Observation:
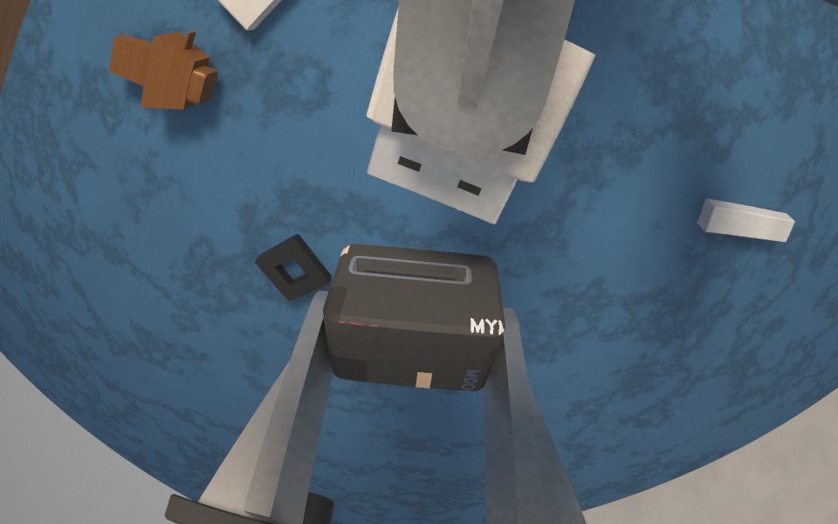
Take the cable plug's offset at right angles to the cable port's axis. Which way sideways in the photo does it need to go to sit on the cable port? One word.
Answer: left
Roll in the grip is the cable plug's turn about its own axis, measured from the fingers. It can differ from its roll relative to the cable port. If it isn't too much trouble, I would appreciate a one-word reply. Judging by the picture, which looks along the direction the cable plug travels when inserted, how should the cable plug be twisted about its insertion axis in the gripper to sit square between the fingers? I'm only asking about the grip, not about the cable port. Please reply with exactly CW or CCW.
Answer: CCW
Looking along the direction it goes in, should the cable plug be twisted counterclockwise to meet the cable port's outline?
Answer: Yes.
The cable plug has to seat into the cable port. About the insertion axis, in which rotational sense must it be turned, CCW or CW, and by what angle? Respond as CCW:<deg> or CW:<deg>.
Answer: CCW:10.0
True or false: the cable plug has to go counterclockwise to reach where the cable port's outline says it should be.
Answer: True.
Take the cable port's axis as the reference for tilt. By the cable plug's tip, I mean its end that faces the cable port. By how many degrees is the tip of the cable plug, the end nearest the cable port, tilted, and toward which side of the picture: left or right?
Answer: 13.3° to the left
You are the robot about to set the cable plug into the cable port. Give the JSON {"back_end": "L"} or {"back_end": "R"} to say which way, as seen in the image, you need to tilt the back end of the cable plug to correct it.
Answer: {"back_end": "L"}
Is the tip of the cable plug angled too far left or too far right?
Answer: Too far left
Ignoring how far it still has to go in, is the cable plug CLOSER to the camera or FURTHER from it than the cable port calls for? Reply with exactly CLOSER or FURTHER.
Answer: CLOSER
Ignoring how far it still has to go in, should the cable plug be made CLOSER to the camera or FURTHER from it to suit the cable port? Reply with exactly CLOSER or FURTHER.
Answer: FURTHER
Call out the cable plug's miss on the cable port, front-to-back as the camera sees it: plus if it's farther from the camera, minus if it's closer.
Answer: -3.6 mm
